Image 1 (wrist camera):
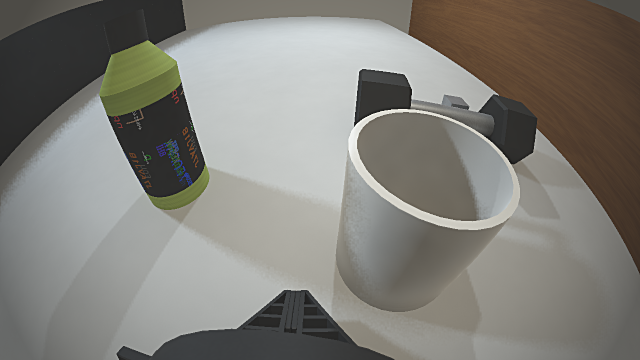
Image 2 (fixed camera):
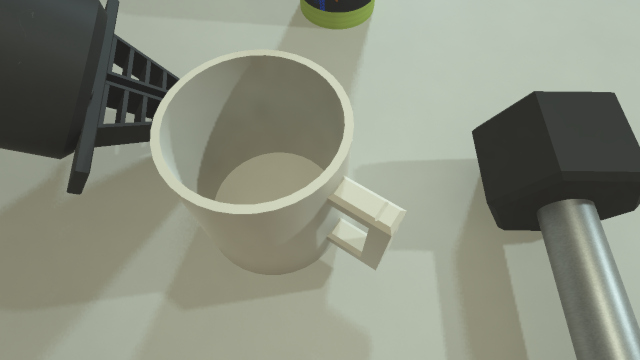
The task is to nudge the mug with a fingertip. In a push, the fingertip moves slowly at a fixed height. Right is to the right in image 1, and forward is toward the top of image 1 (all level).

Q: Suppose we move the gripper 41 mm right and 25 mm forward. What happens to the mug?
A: It slides along with almost no turn.

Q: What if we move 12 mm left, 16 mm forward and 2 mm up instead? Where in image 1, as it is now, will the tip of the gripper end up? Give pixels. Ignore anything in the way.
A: [276, 273]

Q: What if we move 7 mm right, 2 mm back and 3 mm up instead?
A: [309, 305]
